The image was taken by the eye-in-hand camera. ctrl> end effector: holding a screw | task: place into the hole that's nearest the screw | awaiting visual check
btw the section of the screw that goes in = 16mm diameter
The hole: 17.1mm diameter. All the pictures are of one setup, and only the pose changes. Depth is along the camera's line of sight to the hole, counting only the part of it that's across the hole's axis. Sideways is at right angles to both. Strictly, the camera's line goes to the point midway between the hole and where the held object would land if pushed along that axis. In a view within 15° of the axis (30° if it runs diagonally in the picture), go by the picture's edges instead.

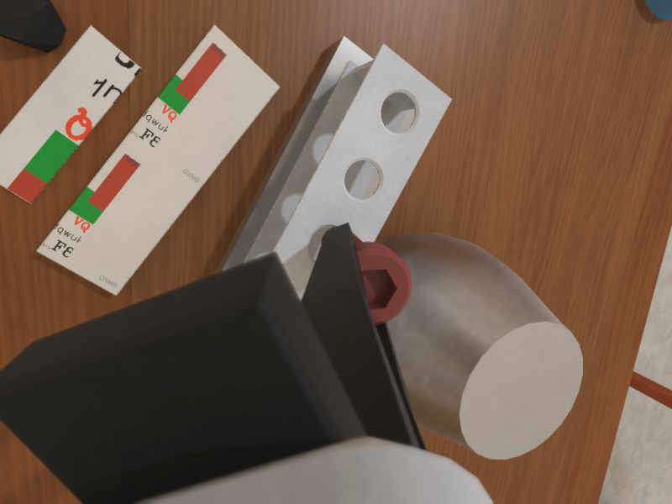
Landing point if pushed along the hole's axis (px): (337, 242)

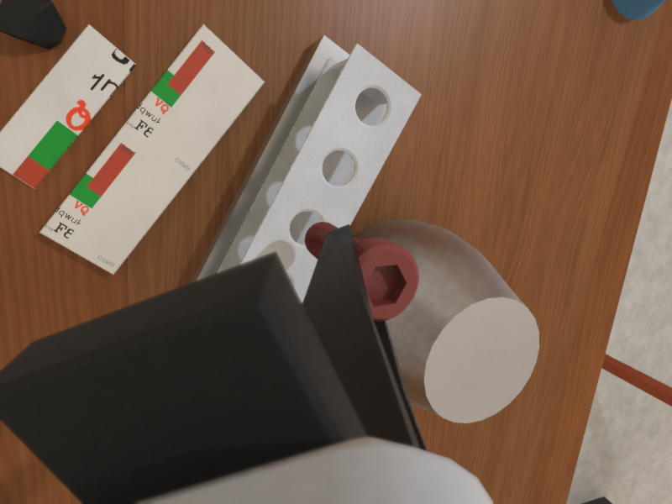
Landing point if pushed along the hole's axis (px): (307, 228)

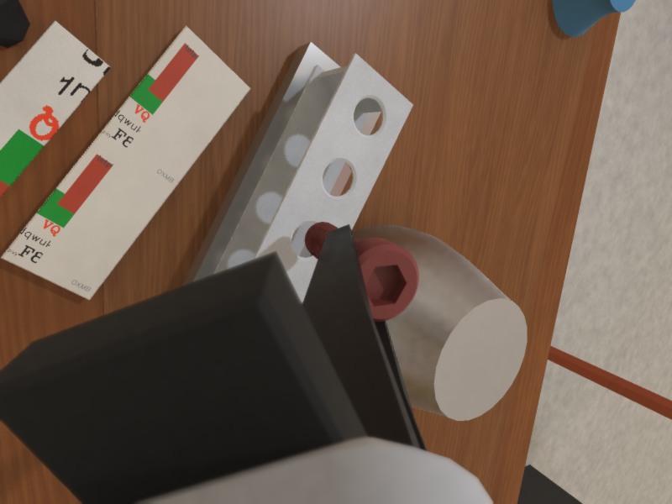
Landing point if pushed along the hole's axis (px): (305, 231)

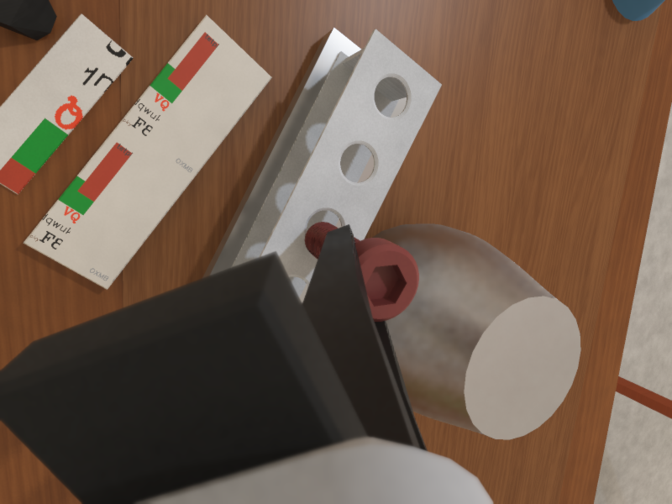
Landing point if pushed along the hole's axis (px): (319, 238)

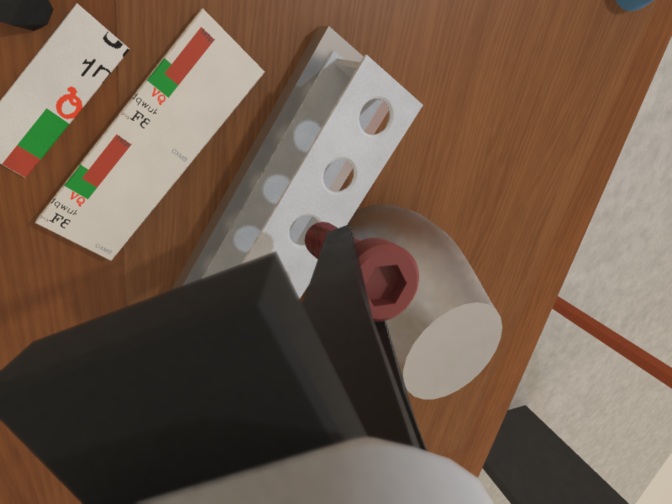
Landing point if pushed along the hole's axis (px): (297, 213)

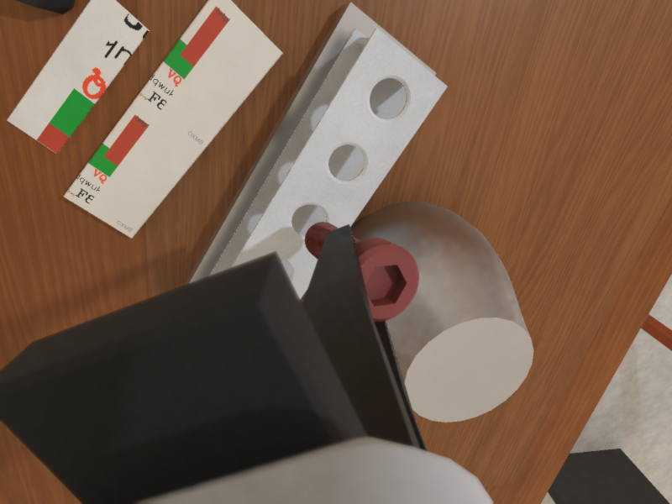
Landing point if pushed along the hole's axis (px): (314, 219)
